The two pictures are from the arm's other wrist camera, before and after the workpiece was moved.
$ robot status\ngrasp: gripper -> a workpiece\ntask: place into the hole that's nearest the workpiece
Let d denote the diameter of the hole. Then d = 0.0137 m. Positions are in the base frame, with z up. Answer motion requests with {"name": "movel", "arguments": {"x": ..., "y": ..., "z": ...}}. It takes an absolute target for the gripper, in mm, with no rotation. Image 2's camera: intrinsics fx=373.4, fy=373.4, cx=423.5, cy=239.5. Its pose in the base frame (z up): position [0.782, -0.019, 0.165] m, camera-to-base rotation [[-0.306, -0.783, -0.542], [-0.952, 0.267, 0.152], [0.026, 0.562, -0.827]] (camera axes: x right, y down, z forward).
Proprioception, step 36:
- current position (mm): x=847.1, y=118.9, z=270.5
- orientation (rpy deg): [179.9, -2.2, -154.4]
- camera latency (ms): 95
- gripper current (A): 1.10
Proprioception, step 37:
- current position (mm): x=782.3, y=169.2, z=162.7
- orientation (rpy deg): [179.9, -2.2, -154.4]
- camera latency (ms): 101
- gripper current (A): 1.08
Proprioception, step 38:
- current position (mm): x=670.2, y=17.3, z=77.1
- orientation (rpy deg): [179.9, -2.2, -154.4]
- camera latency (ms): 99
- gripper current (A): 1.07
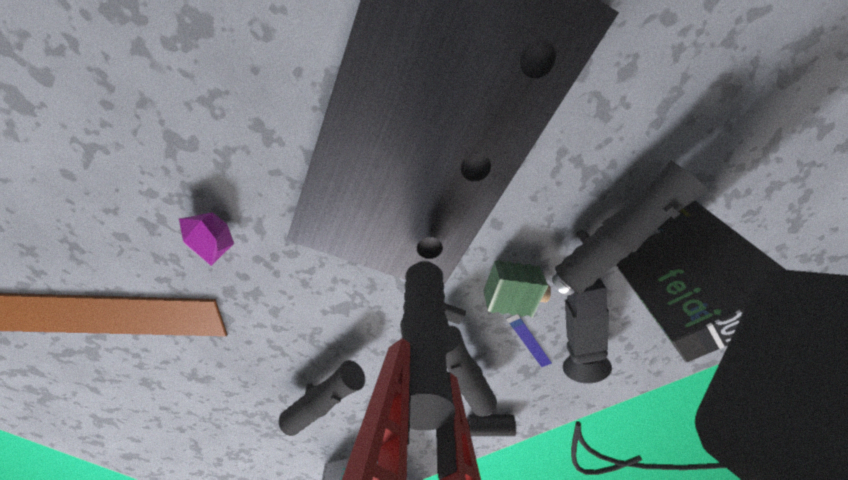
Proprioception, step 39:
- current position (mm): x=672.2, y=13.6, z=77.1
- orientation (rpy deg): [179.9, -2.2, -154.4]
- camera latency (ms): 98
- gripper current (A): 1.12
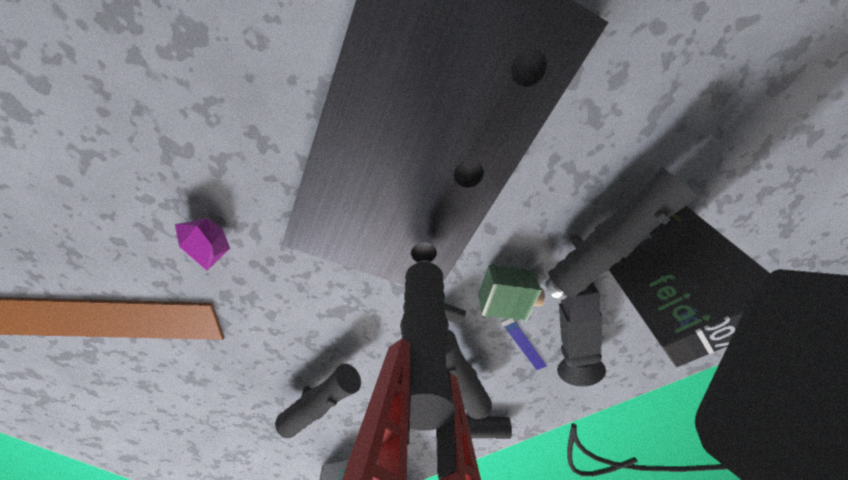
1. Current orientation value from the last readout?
[179.9, -2.2, -154.4]
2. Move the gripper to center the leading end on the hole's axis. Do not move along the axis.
{"name": "movel", "arguments": {"x": 673.8, "y": 13.1, "z": 77.1}}
